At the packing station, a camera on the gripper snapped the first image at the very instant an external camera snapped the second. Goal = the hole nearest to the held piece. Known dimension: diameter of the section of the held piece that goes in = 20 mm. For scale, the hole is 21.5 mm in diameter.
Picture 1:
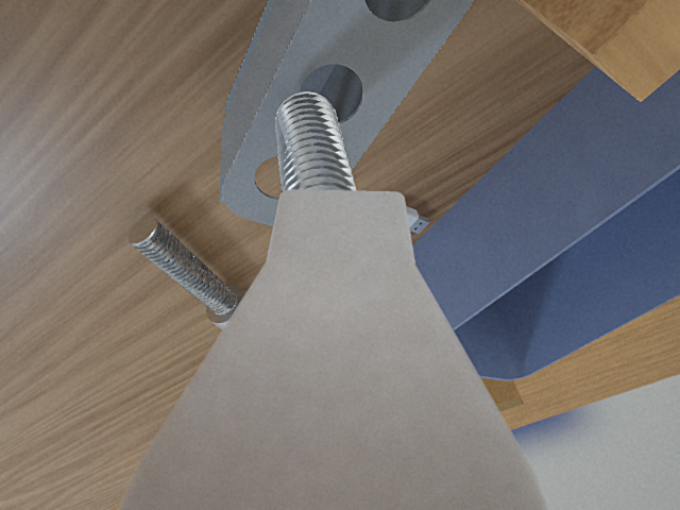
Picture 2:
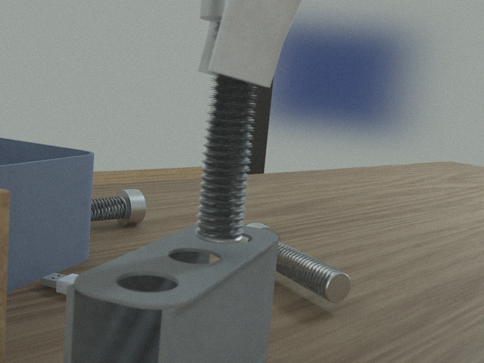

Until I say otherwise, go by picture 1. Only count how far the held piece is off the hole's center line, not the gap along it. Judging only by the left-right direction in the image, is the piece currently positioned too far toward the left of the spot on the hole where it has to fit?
Yes
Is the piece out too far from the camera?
Yes
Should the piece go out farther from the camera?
No
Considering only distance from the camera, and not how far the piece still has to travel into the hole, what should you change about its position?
Move it closer to the camera
